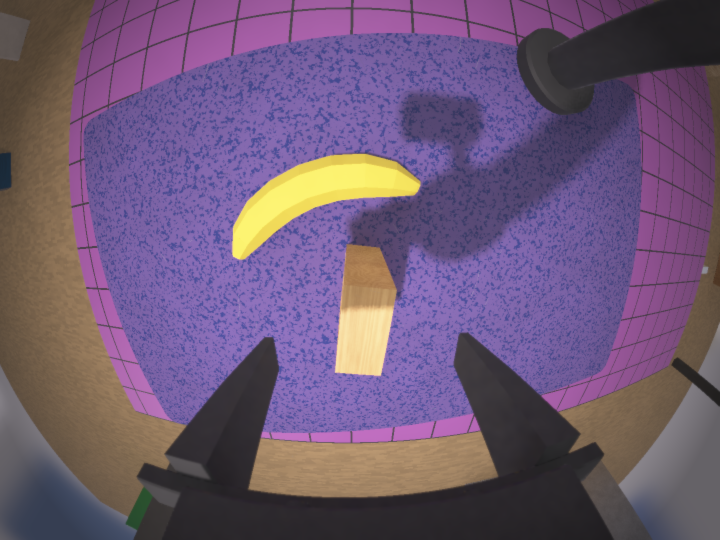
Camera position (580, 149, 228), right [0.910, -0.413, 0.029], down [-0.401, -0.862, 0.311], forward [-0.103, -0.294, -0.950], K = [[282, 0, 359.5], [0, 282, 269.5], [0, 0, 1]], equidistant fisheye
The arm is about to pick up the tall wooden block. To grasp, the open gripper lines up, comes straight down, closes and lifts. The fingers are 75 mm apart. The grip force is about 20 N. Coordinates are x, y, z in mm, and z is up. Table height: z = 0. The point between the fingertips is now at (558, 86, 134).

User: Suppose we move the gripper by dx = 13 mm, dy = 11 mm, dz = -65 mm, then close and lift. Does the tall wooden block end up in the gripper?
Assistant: Yes

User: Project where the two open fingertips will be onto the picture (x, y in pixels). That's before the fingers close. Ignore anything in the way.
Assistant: (311, 269) and (434, 267)

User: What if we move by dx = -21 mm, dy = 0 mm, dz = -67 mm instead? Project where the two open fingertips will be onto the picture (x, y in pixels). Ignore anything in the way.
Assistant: (274, 303) and (391, 302)

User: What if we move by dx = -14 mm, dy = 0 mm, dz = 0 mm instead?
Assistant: (250, 362) and (425, 362)
